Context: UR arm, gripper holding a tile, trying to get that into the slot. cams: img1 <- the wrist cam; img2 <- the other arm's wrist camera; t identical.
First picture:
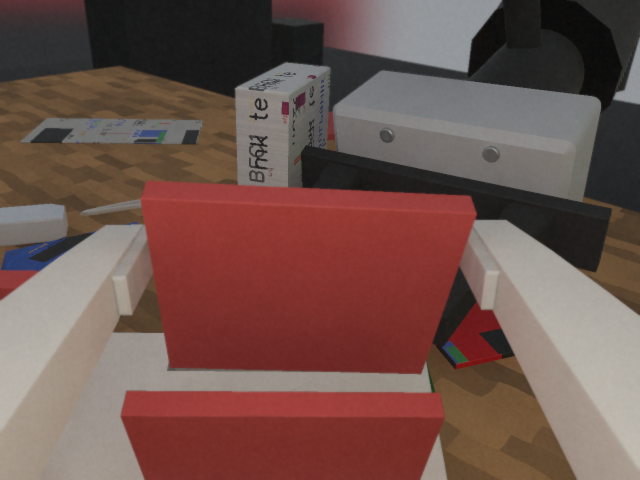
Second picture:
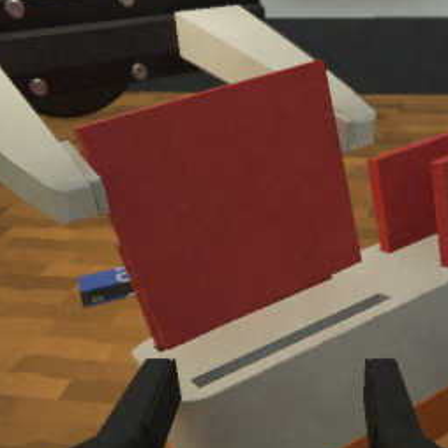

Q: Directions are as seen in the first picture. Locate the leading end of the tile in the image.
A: [297, 362]
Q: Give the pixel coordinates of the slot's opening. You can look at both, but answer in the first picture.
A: [286, 361]
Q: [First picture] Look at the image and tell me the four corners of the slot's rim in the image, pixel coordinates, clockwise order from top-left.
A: [170, 350], [400, 352], [403, 372], [166, 370]
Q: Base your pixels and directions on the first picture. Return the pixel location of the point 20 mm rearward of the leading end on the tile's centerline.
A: [302, 305]
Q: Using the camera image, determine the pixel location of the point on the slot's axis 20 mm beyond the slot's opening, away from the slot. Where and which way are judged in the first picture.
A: [287, 309]
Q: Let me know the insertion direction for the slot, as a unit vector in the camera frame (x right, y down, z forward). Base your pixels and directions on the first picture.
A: [-0.05, 0.71, 0.70]
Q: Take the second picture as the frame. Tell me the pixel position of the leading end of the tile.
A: [268, 300]
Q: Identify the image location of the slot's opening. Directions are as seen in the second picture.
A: [297, 336]
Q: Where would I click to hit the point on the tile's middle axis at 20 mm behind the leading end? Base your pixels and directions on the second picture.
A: [245, 223]
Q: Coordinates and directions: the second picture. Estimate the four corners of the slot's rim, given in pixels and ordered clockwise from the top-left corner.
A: [189, 380], [378, 292], [392, 297], [199, 388]
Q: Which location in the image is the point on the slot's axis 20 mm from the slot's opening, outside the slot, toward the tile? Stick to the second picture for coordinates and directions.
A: [278, 260]
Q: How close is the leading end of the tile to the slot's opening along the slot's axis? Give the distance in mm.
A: 9 mm
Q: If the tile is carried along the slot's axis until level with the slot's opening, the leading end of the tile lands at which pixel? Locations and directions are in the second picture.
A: [276, 333]
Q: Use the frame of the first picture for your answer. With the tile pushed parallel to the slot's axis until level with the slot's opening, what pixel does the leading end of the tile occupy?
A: [296, 384]
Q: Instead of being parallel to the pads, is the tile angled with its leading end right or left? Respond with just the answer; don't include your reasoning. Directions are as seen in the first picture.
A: left
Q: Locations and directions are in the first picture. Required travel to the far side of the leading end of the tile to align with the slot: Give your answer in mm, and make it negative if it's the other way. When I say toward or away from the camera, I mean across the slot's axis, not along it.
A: 6
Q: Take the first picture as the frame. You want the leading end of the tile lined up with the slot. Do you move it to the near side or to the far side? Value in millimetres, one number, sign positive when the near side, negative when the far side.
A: -6
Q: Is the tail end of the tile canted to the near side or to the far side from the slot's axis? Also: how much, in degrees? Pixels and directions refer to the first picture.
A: 1° to the far side
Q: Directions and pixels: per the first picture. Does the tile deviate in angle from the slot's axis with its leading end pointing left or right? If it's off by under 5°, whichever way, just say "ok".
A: ok
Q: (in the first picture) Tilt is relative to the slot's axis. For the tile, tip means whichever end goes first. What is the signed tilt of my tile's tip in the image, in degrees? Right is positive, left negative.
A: -2°
